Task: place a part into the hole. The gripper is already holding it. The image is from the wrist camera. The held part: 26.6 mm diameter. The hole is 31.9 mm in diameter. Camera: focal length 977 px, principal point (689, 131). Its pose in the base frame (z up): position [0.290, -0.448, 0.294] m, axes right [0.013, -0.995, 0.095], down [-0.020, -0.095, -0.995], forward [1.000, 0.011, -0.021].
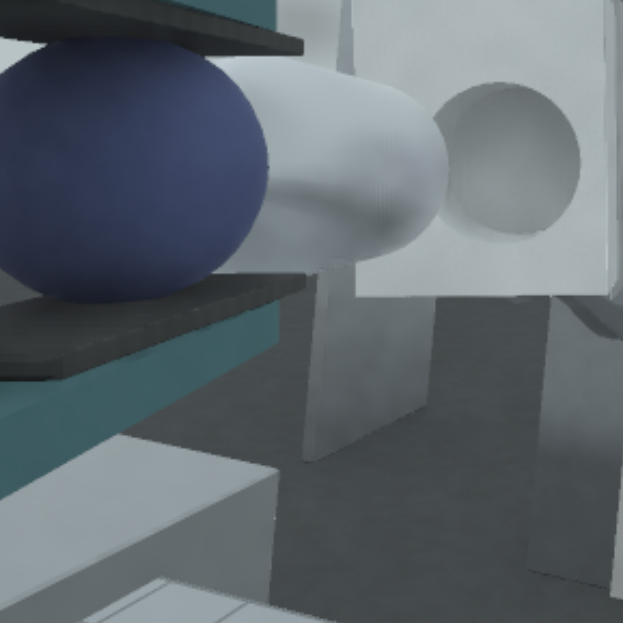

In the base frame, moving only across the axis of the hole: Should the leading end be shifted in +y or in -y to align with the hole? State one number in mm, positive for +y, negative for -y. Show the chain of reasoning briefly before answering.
Move right ≈ 11.6 mm, along [0.00, -1.00, 0.10]
Move down in the image ≈ -0.1 mm, along [-0.03, -0.10, -0.99]
y: 11.6 × -1.0 + -0.1 × -0.1 = -11.6 mm
Answer: -11.6
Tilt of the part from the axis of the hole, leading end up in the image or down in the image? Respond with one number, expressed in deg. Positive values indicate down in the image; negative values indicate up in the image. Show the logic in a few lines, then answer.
Leading end at (361, 170)
50 mm back along its center line: (188, 169)
If it were straight, that would be at (187, 184)
The difference has a component of 15.6 px up in the image
At about 10.07 px/mm, that's 15.6 / 10.07 = 1.5 mm
Its rear end leans asin(1.5 / 50) = 2° that way, so its leading end points down in the image
Answer: 2
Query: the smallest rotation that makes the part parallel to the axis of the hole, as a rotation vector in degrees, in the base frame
[0, -2, 0]
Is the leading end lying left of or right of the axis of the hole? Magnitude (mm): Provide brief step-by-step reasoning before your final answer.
Leading end at (361, 170), hole at (499, 163)
Gap along the axis ≈ 44.8 mm
Pushed straight in, it lands at (440, 163)
Its miss has a component of 58.9 px left
Scale that way ≈ 5.08 px/mm
Offset = 58.9 / 5.08 = 11.6 mm
Answer: left, 11.6 mm
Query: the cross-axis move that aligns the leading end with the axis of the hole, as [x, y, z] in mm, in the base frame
[0.0, -11.5, 1.2]
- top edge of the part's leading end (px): (363, 85)
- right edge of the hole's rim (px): (580, 163)
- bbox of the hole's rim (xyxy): [419, 82, 580, 243]
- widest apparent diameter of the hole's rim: 162 px
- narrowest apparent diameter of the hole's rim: 161 px
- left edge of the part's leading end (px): (277, 170)
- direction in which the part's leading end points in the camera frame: [0.01, 0.04, 1.00]
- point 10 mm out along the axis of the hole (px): (488, 164)
